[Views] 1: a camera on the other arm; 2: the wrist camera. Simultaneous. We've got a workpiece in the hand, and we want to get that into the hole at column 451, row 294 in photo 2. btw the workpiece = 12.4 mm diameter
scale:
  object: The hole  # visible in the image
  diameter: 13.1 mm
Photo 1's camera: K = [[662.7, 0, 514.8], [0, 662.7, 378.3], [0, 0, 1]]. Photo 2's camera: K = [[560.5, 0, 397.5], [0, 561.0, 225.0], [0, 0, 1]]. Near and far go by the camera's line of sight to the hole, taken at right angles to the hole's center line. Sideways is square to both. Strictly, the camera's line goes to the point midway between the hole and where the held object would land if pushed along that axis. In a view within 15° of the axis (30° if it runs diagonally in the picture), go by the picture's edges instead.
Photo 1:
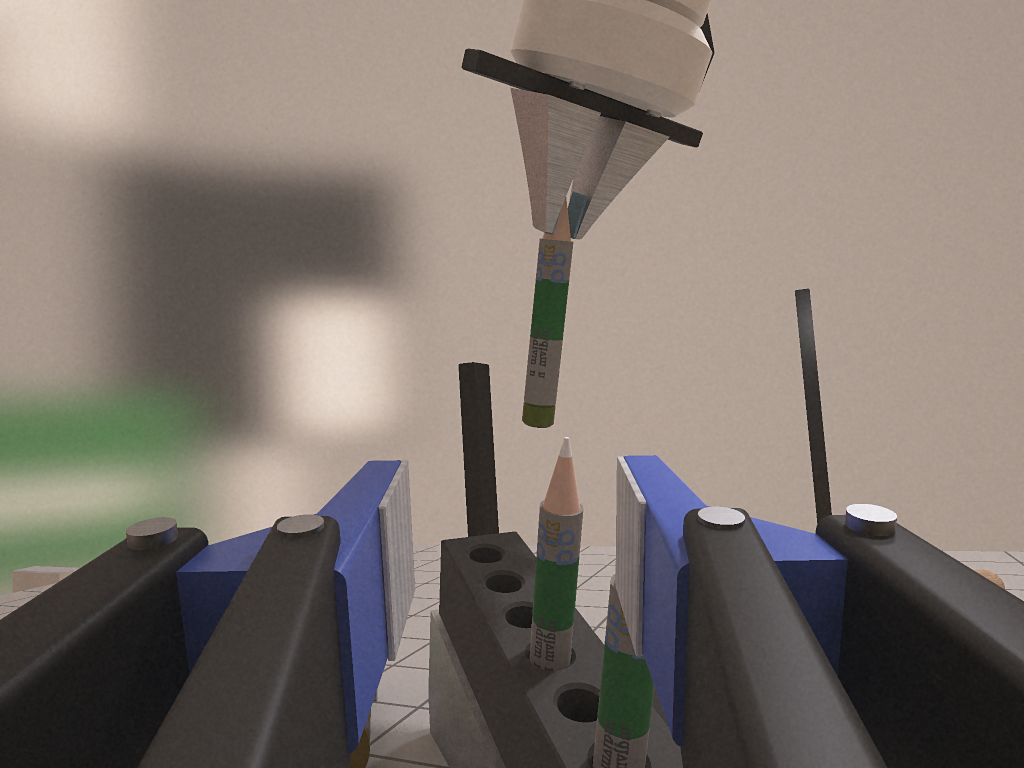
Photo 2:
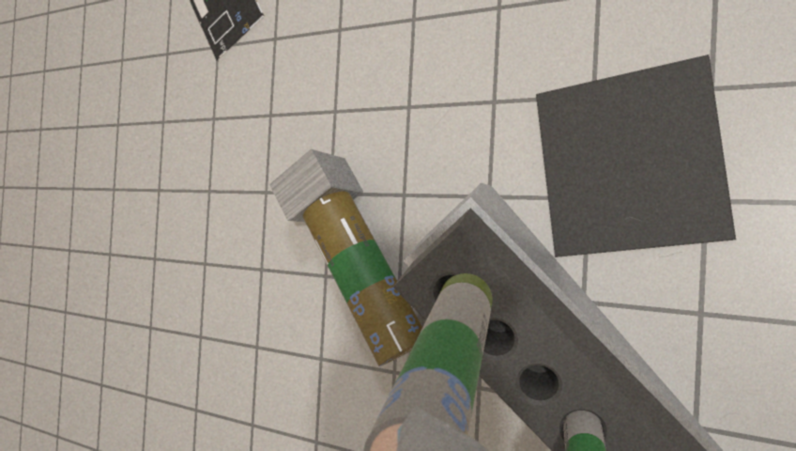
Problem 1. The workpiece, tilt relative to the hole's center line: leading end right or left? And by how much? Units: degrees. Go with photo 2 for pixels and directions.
0°

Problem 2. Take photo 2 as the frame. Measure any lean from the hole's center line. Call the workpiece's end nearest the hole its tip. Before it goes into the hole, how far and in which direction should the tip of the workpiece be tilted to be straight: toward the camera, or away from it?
3° toward the camera

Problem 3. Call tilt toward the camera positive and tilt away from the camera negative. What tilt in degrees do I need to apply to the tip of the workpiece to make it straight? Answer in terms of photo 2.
+3°

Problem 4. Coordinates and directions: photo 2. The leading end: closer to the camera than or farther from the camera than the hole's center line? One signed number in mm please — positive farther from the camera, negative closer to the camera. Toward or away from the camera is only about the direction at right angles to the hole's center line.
-19.9

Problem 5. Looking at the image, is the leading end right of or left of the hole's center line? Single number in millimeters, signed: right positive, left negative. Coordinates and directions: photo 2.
4.3

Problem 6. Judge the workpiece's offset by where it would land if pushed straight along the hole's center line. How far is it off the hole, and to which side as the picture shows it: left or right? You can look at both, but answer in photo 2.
4.3 mm to the right
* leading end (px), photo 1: (537, 424)
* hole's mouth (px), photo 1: (485, 553)
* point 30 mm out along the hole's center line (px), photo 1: (489, 480)
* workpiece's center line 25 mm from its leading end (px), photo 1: (544, 360)
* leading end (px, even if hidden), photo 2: (466, 297)
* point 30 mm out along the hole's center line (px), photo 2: (435, 328)
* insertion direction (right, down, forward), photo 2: [0.24, -0.21, 0.95]
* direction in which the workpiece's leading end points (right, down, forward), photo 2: [0.22, -0.17, 0.96]
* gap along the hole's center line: 49.8 mm
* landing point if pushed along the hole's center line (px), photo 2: (485, 246)
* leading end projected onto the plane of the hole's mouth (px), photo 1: (529, 542)

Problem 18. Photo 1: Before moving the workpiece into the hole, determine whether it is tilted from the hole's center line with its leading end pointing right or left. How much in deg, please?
2° left
